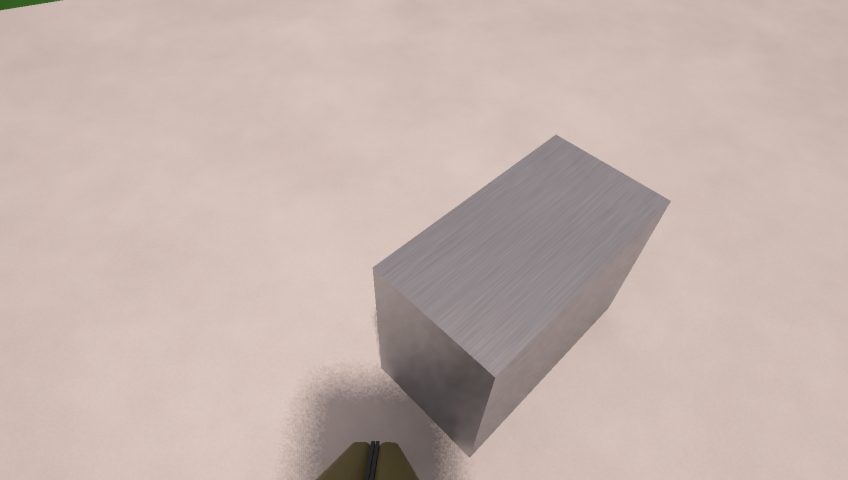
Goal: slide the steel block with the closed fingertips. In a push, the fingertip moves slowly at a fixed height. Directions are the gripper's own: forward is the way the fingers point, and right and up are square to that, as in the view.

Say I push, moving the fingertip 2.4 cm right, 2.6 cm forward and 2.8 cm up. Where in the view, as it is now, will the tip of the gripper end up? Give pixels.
[456, 343]

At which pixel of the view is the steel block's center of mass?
[514, 291]

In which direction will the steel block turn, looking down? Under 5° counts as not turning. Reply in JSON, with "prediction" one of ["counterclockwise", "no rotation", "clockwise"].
{"prediction": "clockwise"}

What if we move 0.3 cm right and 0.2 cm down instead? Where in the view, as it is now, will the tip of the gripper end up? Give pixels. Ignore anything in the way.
[384, 469]
